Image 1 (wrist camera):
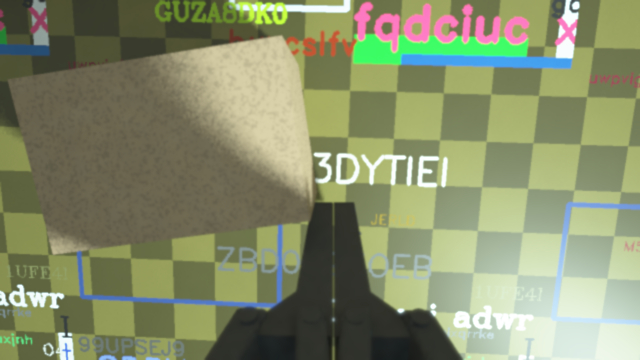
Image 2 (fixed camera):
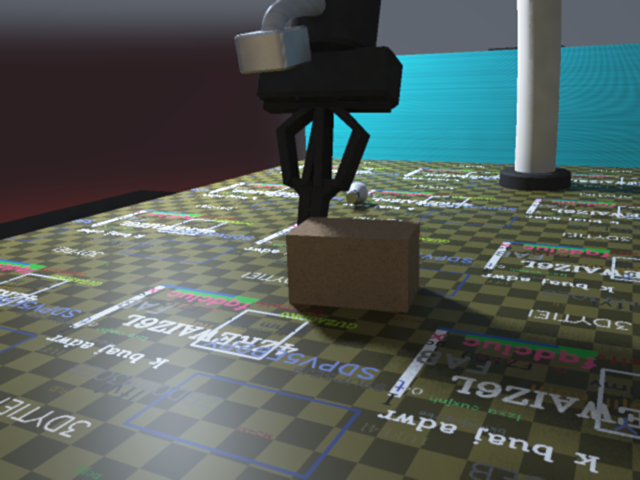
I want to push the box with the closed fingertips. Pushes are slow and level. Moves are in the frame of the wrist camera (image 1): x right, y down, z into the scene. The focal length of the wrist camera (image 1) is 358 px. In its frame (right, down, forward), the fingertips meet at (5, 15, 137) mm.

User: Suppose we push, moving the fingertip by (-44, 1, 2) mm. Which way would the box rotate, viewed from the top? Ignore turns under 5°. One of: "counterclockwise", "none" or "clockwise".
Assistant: none

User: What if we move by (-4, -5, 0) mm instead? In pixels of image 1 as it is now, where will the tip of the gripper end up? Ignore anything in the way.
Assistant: (322, 205)
